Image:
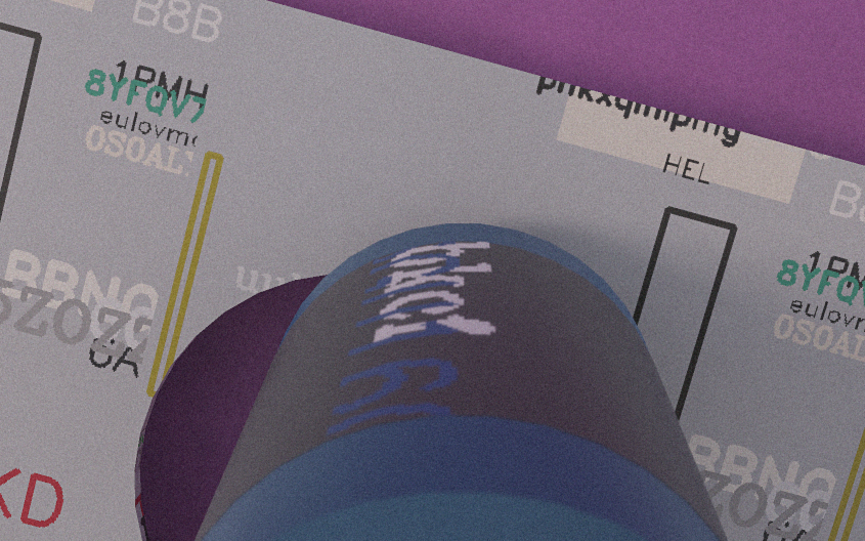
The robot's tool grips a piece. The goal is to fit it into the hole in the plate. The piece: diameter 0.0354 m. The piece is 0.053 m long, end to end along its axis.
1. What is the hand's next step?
Swing the piece's tail end 2.2° to the left and 8.4° toward the viewer, pivoting on its leading end. Shift the piece 8 mm to the left and 12 mm away from the viewer. Then slide it straight in.
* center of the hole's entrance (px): (354, 491)
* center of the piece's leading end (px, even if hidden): (463, 400)
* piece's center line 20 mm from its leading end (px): (462, 505)
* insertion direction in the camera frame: [0.02, -0.12, 0.99]
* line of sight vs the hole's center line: 20.1°
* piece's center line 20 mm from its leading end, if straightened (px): (459, 468)
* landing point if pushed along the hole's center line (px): (463, 390)
